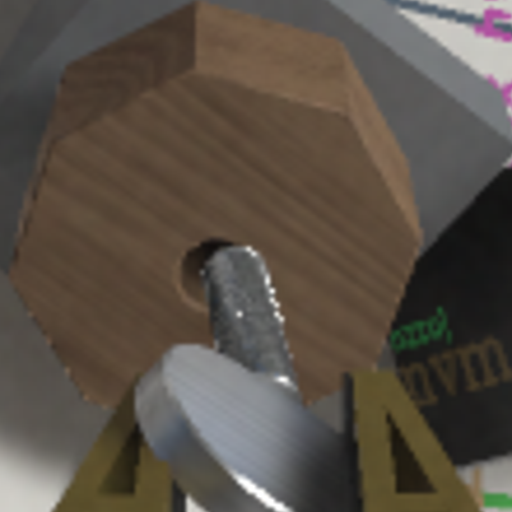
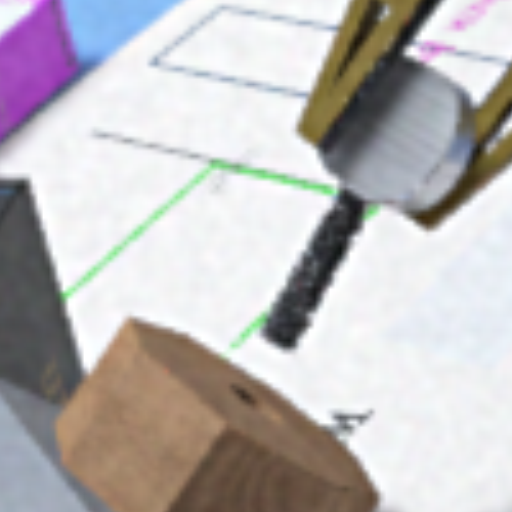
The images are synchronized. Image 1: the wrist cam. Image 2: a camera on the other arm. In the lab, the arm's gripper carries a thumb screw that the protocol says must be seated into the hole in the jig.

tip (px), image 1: [234, 273]
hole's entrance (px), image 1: [216, 276]
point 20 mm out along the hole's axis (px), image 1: [215, 398]
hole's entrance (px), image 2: [257, 403]
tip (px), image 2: [274, 343]
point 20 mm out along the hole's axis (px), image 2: [349, 271]
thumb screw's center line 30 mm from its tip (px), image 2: [395, 125]
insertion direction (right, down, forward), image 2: [-0.59, 0.80, 0.12]
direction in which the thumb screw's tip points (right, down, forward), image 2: [-0.50, 0.86, 0.13]
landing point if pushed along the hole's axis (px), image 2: [237, 397]
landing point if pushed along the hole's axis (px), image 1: [233, 229]
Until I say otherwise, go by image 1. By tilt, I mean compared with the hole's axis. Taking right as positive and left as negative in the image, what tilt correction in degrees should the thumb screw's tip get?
6°
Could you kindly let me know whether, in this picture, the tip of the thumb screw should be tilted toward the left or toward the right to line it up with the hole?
The tip should be tilted toward the right.
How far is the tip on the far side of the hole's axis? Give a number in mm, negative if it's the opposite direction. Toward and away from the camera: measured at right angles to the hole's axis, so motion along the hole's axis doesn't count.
-5
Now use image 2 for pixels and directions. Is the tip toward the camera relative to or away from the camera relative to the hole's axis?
toward
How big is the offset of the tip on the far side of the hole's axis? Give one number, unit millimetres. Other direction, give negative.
-4
